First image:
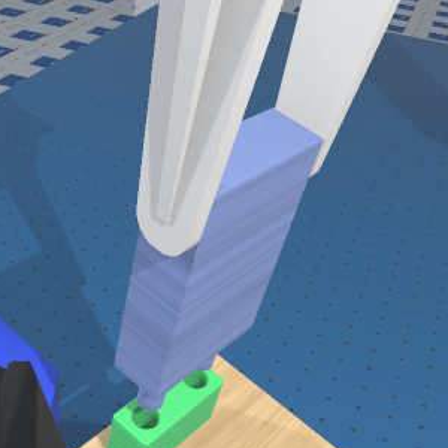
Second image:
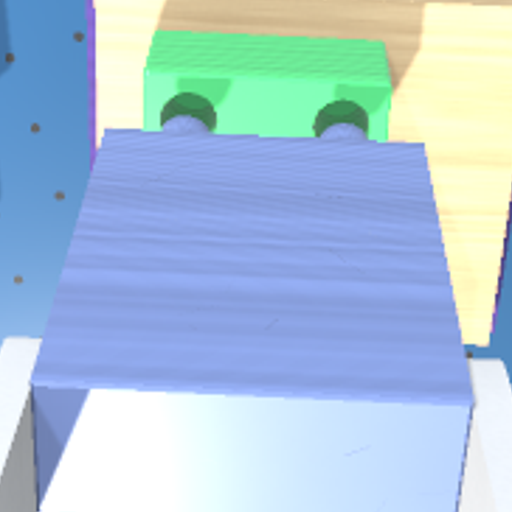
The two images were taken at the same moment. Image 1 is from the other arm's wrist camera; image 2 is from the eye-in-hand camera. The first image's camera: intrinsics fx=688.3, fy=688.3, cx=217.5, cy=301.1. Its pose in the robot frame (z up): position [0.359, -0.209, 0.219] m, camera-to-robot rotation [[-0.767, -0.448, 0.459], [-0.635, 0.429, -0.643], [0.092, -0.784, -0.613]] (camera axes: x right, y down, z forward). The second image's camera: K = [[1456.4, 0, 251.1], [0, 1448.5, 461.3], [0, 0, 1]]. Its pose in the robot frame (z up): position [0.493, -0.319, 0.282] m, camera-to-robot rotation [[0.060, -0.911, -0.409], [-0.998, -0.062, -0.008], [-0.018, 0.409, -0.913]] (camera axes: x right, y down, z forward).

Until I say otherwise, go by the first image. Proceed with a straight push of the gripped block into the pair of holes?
Yes. It's lined up and straight, so guide it straight in.
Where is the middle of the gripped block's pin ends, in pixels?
[176, 381]
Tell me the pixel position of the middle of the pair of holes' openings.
[171, 396]
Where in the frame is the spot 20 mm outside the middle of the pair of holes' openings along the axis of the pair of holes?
[184, 353]
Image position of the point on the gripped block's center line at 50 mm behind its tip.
[213, 253]
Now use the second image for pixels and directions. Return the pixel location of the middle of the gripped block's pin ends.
[264, 143]
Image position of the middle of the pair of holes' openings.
[265, 123]
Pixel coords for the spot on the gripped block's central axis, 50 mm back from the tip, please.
[256, 310]
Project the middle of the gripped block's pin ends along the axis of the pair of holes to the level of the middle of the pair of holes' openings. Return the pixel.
[265, 123]
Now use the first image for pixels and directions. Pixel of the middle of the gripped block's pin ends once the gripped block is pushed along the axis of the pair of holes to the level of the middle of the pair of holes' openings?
[171, 396]
